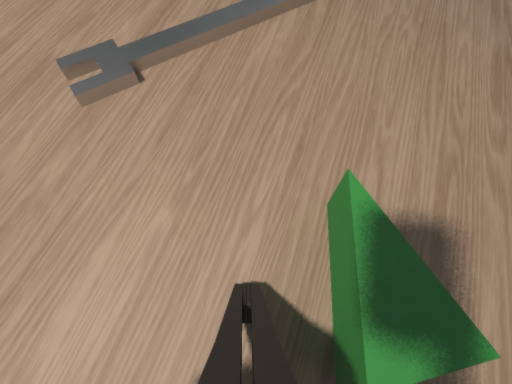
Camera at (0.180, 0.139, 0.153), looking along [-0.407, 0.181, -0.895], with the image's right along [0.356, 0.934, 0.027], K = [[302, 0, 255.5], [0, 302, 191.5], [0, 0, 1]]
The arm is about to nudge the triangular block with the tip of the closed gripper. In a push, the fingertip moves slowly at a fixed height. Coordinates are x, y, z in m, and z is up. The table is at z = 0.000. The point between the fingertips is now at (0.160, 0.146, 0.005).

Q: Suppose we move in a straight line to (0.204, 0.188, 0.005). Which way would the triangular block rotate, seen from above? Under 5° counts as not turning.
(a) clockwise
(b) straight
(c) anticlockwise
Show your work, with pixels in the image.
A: The push goes from (246, 291) to (370, 352).
In the image, it goes mostly right.
The center of mass is at (379, 299). Projected to the push's height, it's at (367, 303).
The push's line passes below the center of mass.
Pushing right, below the center of mass, turns it counterclockwise.
Answer: c
